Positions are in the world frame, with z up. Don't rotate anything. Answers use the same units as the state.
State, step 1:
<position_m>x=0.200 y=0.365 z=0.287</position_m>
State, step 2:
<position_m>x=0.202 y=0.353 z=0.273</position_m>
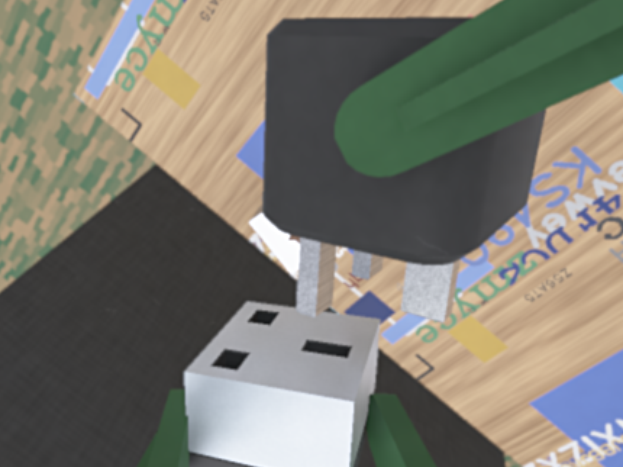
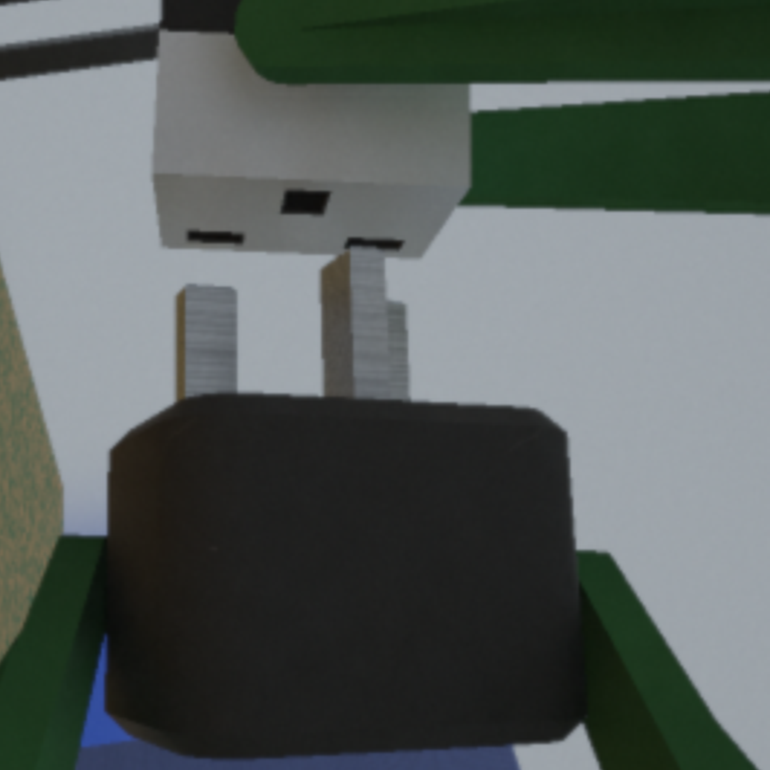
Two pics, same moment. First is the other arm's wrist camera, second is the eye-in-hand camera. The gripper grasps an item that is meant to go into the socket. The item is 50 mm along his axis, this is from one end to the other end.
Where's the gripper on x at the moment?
0.202 m
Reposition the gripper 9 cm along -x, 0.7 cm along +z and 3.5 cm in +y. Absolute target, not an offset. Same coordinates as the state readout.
x=0.112 y=0.388 z=0.280
